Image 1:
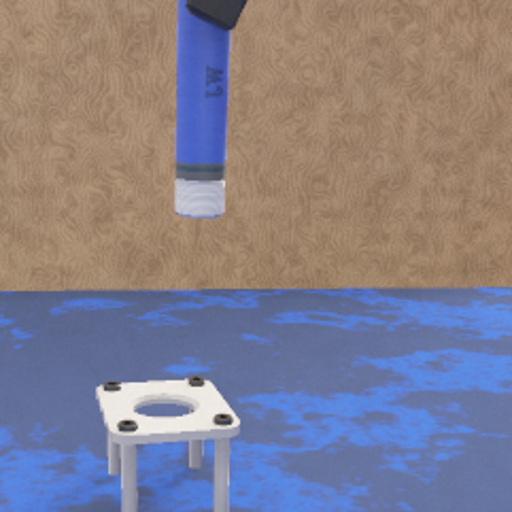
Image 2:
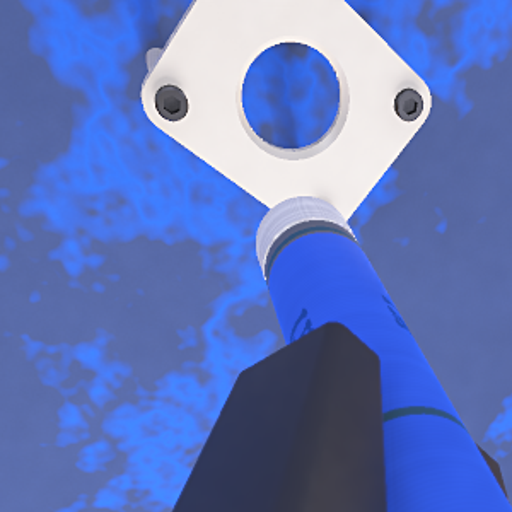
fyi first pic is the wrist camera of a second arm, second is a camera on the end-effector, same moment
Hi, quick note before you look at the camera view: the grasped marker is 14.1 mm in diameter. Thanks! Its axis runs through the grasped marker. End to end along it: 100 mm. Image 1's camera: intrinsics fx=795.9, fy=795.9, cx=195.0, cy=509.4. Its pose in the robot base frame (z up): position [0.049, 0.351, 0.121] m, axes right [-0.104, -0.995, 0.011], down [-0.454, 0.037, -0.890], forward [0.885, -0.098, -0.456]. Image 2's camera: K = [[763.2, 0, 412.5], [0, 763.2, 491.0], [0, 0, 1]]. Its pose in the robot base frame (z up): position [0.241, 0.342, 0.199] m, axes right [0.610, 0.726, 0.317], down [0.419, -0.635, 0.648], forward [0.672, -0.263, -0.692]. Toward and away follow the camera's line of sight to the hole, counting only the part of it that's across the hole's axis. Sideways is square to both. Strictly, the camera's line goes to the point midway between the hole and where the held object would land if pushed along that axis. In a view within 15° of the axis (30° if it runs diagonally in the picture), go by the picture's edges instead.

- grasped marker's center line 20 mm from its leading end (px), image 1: (201, 138)
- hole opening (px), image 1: (164, 405)
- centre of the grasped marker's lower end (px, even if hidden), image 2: (302, 241)
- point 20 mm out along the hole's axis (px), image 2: (316, 132)
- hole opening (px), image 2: (294, 100)
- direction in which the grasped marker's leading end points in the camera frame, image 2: [-0.28, -0.63, 0.72]
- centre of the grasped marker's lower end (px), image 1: (199, 214)

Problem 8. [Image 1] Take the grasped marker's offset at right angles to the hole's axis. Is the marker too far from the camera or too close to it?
Too close to the camera, by 5.0 mm.

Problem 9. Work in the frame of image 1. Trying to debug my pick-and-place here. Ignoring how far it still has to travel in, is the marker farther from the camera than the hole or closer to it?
Closer
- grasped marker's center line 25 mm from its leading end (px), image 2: (338, 320)
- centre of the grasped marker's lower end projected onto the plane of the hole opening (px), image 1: (196, 410)

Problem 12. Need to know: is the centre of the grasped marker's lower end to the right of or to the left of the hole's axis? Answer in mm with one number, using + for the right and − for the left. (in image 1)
+10.6

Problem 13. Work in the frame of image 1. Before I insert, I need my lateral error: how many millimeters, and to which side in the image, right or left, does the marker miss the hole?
10.6 mm, right
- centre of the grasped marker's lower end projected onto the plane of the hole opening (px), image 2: (238, 117)

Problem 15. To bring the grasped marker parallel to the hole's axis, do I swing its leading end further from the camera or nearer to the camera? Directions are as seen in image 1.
nearer

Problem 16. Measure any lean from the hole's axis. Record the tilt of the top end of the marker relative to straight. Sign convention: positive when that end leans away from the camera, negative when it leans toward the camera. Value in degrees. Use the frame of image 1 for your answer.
-3°
